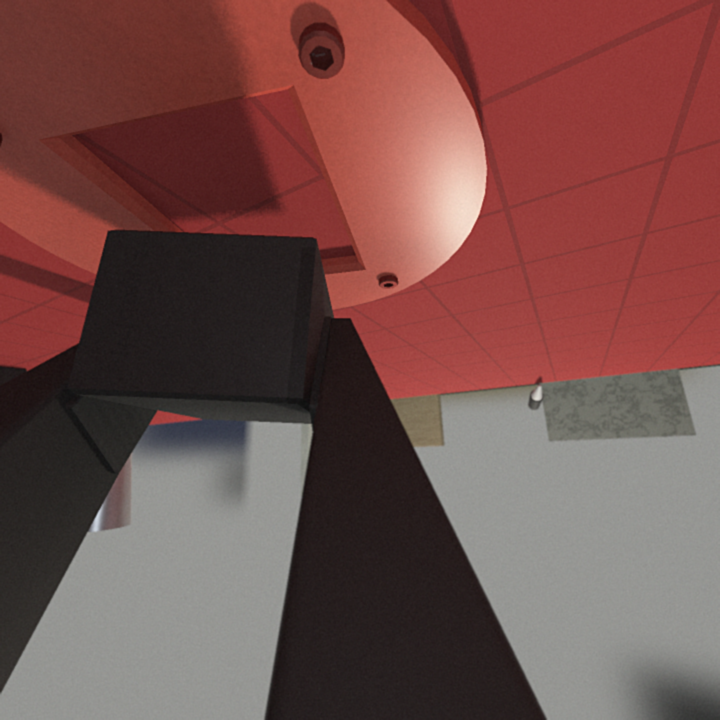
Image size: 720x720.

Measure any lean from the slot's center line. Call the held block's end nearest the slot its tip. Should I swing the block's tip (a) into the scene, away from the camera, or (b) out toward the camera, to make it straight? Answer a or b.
a

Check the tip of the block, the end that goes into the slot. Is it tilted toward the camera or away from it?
Toward the camera

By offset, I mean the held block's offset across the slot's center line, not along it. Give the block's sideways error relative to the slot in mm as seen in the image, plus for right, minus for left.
+2.1 mm

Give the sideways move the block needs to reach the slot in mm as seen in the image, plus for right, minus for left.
-2.1 mm

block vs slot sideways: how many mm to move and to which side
2.1 mm, left

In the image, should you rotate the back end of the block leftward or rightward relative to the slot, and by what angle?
Rightward, 4°

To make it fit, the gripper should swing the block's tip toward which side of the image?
Left

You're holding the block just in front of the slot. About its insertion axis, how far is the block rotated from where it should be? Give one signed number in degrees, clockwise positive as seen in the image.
+11°

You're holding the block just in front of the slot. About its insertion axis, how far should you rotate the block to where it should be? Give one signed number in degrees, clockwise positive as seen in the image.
-11°

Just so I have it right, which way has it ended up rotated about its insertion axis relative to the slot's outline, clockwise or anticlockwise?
Clockwise

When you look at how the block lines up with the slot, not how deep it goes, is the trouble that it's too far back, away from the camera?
Yes

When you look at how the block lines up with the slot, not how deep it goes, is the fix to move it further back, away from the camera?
No
